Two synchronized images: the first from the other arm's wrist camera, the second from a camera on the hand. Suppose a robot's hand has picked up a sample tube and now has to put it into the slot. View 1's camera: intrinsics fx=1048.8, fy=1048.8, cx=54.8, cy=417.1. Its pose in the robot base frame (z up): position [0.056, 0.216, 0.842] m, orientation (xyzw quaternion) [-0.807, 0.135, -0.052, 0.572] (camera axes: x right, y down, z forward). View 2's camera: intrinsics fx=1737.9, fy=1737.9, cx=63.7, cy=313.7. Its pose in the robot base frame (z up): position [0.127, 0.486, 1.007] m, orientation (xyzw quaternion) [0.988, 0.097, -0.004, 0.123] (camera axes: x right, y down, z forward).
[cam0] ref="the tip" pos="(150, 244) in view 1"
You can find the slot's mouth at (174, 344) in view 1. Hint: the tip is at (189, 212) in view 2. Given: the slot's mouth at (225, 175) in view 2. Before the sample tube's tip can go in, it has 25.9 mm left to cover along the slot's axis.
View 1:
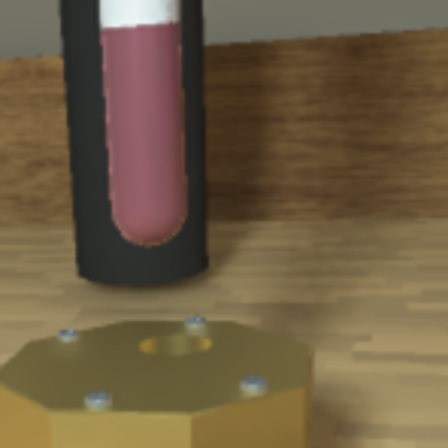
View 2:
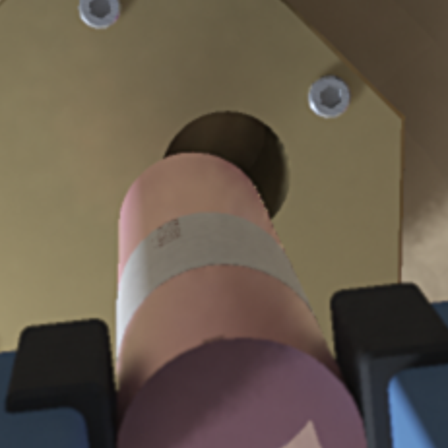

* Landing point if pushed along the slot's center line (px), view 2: (182, 178)
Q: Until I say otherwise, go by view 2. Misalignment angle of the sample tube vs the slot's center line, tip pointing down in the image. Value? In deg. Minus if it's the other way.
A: 1
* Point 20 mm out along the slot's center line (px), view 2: (234, 201)
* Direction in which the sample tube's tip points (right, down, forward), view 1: [0.08, 0.94, 0.33]
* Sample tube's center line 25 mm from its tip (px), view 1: (145, 135)
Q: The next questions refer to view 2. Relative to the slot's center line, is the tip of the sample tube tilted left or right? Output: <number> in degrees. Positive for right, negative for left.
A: 0
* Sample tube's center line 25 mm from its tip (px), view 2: (197, 252)
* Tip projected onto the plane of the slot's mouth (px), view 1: (154, 349)
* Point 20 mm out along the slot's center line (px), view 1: (172, 265)
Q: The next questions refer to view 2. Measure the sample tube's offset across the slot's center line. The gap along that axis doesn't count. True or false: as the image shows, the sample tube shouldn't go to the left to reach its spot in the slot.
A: True
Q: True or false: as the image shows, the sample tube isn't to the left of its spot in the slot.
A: False
